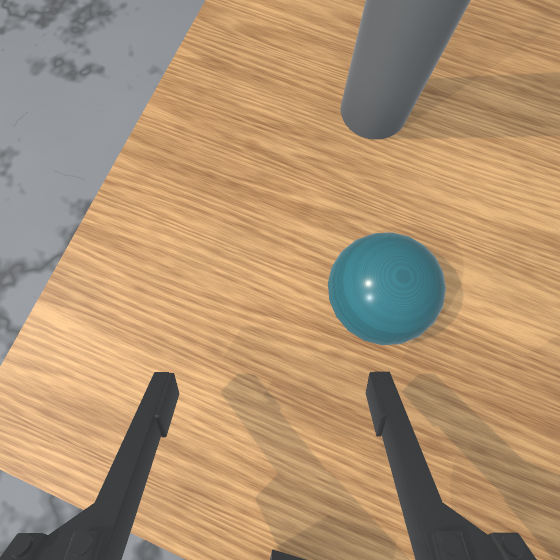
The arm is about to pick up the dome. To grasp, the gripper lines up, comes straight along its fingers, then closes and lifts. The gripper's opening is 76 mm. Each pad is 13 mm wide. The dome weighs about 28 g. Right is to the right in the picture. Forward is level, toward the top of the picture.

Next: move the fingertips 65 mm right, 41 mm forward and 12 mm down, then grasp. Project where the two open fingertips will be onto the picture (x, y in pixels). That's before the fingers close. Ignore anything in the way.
(332, 287) and (497, 286)

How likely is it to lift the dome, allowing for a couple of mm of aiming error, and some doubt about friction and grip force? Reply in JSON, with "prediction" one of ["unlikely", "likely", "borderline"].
{"prediction": "borderline"}
